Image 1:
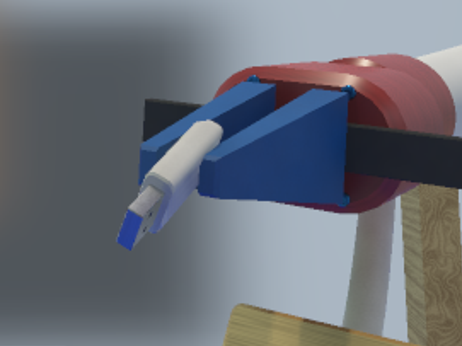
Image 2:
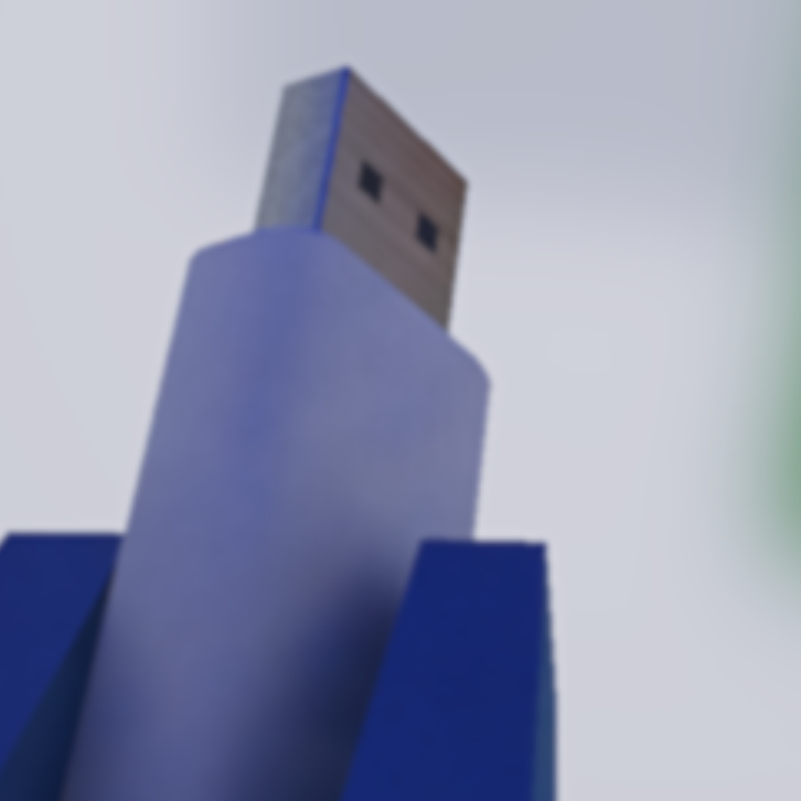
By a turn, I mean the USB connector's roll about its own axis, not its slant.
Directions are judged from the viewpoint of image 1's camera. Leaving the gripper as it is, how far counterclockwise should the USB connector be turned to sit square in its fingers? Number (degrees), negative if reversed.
26
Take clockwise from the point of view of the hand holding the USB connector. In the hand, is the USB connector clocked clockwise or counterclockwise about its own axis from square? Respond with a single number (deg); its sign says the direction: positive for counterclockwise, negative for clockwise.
26
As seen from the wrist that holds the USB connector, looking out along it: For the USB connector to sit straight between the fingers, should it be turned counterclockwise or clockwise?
clockwise
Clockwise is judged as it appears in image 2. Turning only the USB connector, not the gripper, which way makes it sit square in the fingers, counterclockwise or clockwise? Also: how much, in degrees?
26° clockwise
